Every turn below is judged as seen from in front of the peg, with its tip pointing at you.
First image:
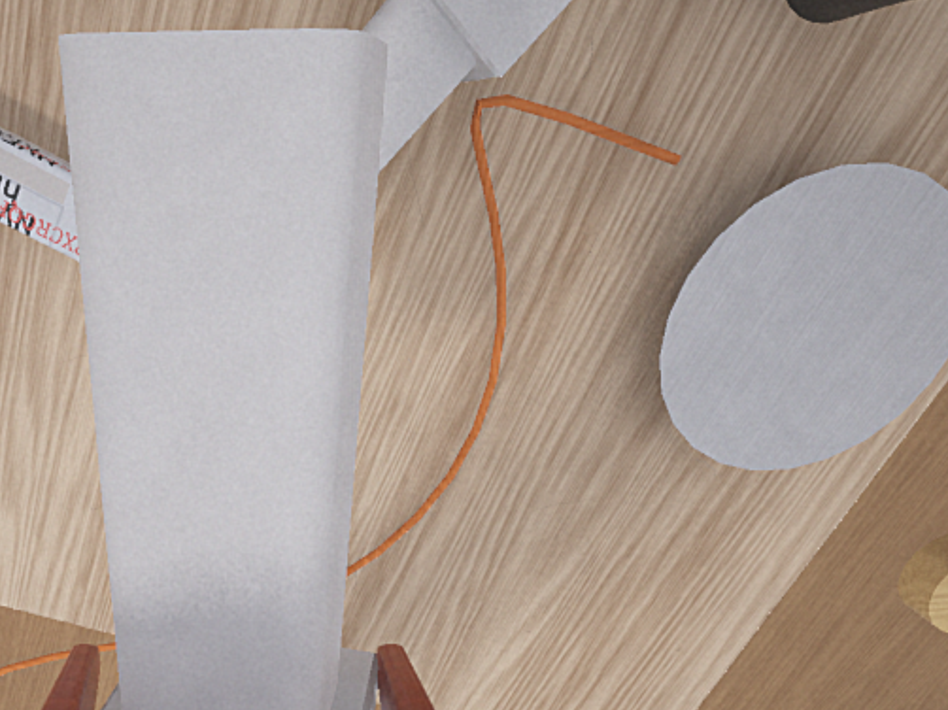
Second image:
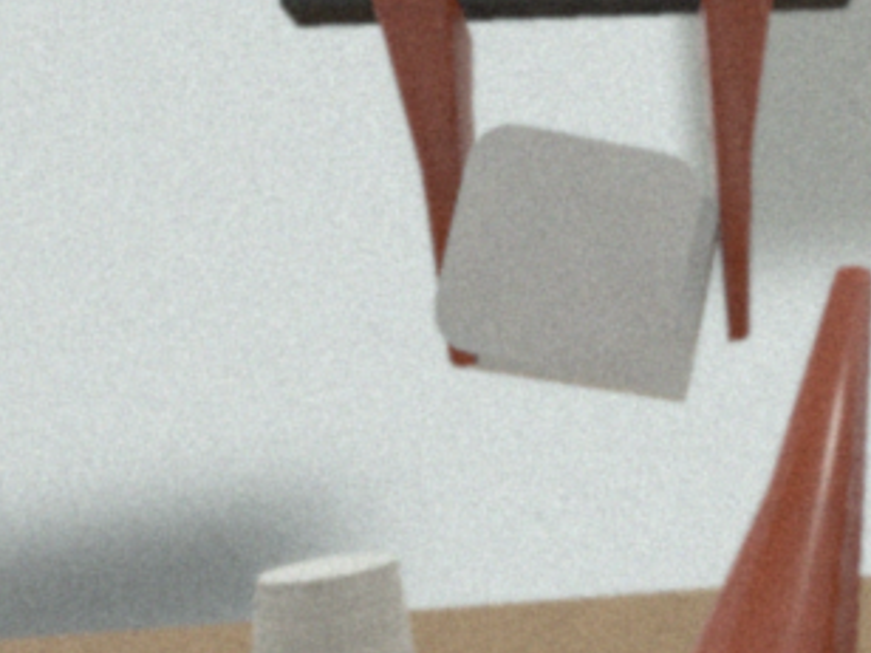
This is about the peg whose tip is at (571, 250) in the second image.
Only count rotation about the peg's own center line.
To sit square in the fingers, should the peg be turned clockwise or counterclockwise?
Counterclockwise
